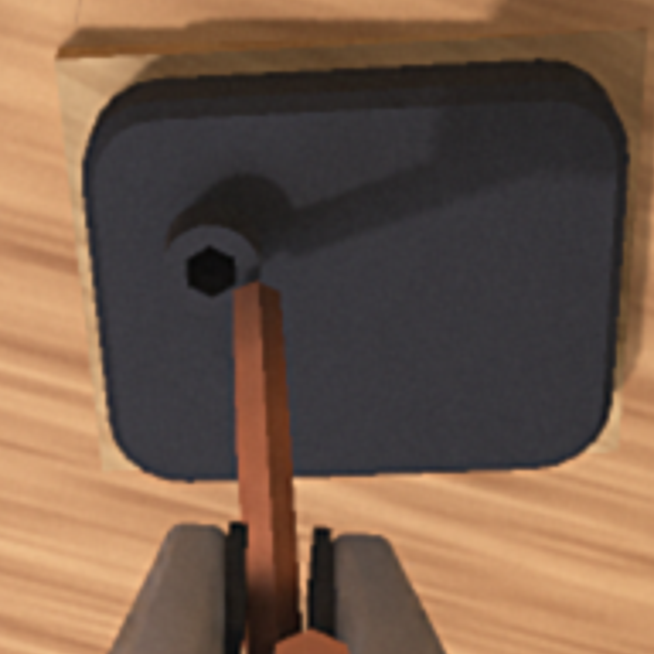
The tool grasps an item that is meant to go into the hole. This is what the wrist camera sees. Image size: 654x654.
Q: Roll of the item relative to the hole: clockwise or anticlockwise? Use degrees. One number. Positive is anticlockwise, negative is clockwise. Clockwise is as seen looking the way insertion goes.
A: -7
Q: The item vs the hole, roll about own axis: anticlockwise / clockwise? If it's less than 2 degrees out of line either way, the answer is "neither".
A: clockwise
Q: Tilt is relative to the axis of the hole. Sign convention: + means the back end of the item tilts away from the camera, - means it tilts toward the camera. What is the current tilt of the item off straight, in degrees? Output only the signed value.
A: +13
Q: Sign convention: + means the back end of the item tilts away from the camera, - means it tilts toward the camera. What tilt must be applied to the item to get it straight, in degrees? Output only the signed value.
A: -13
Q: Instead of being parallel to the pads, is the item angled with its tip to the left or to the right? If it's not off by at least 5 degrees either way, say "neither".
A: neither
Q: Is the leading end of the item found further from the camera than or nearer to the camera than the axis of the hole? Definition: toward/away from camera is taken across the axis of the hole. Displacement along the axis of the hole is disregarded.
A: further
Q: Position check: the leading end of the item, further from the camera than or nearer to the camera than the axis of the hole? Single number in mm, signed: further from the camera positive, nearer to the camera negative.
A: 2.0
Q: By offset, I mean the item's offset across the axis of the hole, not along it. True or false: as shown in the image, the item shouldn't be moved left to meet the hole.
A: False
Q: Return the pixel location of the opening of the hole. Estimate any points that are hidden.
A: (211, 272)
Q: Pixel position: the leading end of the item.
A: (256, 299)
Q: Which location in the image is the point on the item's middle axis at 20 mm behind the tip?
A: (263, 431)
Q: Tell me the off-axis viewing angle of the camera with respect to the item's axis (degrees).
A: 39 degrees
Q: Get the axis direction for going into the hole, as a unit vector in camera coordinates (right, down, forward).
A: [0.03, -0.53, 0.85]
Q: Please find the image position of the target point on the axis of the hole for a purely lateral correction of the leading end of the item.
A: (210, 278)
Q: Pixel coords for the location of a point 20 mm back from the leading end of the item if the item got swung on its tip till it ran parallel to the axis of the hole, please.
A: (253, 391)
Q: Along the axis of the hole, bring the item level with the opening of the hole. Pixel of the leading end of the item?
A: (256, 292)
